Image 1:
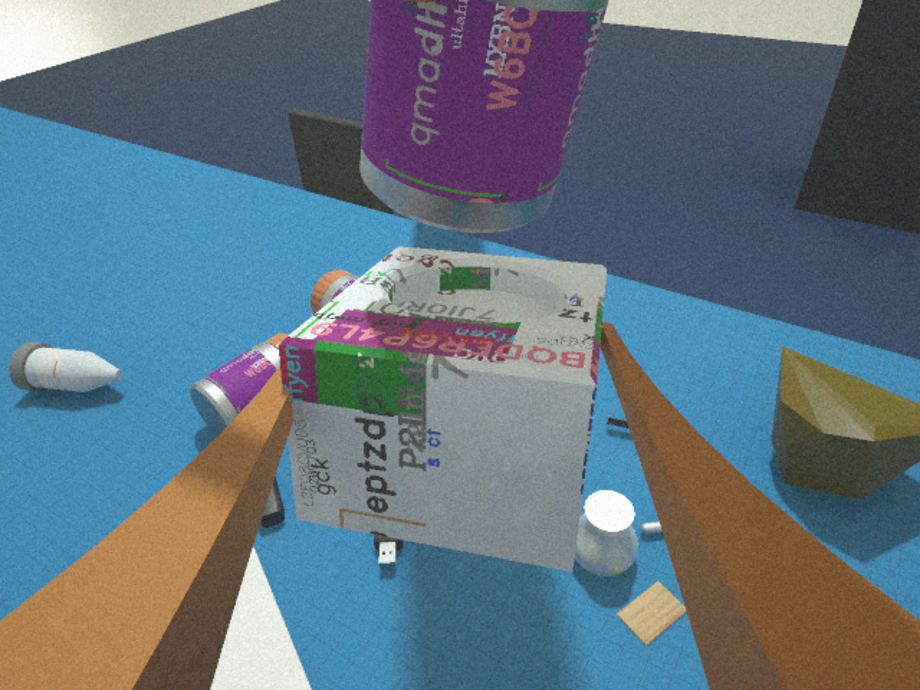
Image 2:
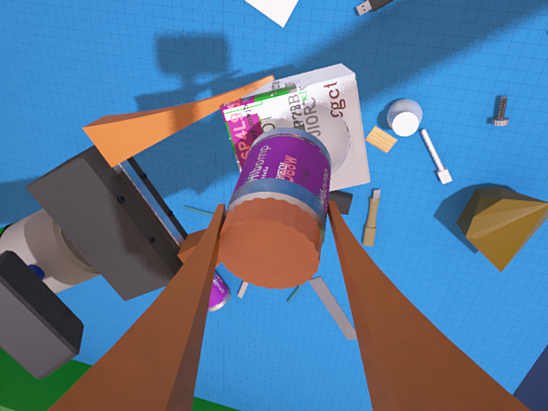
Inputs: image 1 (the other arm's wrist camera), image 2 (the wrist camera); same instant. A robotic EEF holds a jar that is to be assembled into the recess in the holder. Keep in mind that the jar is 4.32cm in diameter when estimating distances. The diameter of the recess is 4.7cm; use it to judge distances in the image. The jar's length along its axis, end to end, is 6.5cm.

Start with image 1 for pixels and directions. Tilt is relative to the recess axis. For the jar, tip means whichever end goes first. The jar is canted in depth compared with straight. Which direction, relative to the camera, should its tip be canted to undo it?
Toward the camera
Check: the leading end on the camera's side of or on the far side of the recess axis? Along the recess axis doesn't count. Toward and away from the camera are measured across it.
Camera's side
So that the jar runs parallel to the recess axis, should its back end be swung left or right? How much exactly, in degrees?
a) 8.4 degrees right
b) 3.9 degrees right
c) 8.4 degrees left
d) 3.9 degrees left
c
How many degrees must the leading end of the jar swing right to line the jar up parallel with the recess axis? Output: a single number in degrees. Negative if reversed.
8.4
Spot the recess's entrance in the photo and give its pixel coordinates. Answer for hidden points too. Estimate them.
x=478, y=286
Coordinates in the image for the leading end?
x=455, y=187
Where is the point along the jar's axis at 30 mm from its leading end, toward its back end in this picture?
x=480, y=47
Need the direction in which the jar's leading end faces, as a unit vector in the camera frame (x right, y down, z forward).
[-0.16, 0.75, 0.64]
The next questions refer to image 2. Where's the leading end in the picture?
x=289, y=162
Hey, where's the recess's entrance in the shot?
x=310, y=145
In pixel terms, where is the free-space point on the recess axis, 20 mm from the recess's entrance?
x=314, y=157
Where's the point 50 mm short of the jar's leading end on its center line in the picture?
x=273, y=230
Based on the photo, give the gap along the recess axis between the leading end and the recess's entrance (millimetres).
27.7 mm
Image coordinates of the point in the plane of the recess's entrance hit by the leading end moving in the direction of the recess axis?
x=287, y=145
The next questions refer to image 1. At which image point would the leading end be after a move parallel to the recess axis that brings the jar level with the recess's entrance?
x=453, y=301
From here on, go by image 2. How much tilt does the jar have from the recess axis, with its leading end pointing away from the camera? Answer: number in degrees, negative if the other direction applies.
-12.0
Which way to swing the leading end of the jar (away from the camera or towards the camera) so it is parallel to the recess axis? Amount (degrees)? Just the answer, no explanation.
Away, 12.0 degrees
